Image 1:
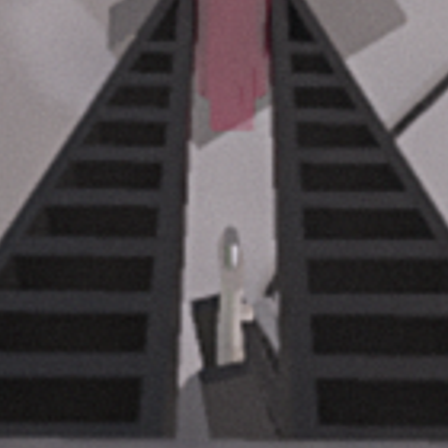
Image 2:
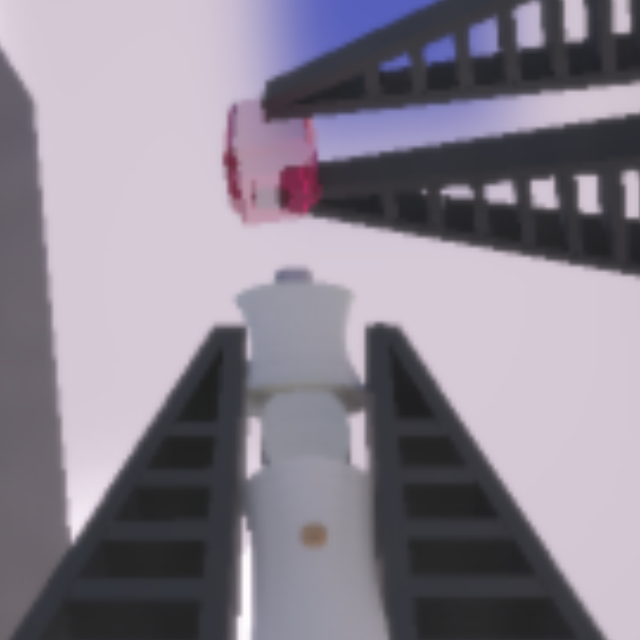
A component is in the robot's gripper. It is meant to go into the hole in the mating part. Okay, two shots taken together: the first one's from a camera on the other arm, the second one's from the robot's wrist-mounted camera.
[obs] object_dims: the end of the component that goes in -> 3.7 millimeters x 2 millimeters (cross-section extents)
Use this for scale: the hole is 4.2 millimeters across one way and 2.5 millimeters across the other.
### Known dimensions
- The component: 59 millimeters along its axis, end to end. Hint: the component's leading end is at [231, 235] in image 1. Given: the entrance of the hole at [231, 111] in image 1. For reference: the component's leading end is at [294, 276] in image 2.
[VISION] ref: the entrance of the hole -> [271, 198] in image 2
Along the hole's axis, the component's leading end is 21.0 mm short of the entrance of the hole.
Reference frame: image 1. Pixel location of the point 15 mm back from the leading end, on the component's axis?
[230, 306]
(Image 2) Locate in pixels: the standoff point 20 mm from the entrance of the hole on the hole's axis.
[270, 274]
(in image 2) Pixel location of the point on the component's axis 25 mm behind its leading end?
[302, 406]
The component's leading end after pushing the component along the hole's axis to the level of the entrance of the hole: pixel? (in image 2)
[292, 196]
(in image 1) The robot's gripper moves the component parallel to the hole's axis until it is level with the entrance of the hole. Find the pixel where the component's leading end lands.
[232, 123]
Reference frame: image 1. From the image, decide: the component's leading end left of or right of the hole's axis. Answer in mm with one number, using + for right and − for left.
0.2
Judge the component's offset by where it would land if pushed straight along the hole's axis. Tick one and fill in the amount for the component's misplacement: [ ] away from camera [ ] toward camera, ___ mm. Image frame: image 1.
Toward camera, 2.3 mm
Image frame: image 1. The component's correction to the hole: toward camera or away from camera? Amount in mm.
Away from camera, 2.3 mm.
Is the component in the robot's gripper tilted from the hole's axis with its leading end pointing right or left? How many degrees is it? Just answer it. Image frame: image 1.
0°
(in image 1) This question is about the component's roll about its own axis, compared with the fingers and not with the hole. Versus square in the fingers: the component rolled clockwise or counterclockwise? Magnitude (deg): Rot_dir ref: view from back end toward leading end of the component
Hard to tell from this view: somewhere between 13° clockwise and 20° counterclockwise. A closer look or another angle would help.
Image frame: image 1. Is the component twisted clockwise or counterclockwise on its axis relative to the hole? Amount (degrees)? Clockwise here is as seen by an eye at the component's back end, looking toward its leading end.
Can't tell exactly from this view: probably between 18° clockwise and 15° counterclockwise. A closer look or another angle would help.
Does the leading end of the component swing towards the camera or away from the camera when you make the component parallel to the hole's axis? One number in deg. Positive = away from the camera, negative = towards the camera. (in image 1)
-1
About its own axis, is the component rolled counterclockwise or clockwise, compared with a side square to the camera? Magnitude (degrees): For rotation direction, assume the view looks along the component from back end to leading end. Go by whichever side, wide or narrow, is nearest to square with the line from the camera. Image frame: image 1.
Unclear from this view: probably between 20° clockwise and 19° counterclockwise. I'd look again from closer, or from another side.
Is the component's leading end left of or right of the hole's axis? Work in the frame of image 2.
Right
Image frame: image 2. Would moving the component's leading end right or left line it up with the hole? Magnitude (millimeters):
2.3 mm left
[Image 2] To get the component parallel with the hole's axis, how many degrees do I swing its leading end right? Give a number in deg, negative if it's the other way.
1
